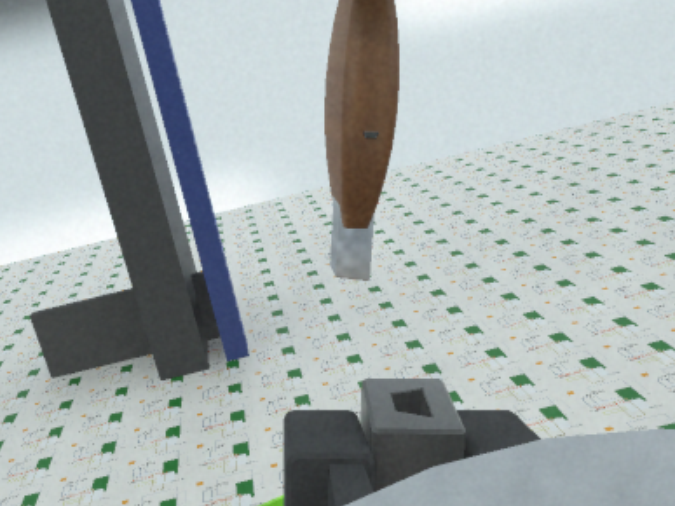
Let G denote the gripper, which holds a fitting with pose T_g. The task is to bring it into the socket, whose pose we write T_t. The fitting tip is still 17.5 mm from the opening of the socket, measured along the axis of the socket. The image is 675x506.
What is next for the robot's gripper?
Roll the fitting 5 degrees clockwise, as seen from its tail end. Move the fitting 7.2 mm to the right and 7.8 mm further from the camera. Then slide it straight in.
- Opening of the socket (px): (410, 401)
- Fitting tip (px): (348, 272)
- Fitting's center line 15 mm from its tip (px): (357, 117)
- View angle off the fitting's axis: 74 degrees
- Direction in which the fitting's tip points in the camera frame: [-0.03, 0.95, 0.32]
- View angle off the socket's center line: 64 degrees
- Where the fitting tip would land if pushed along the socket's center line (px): (343, 429)
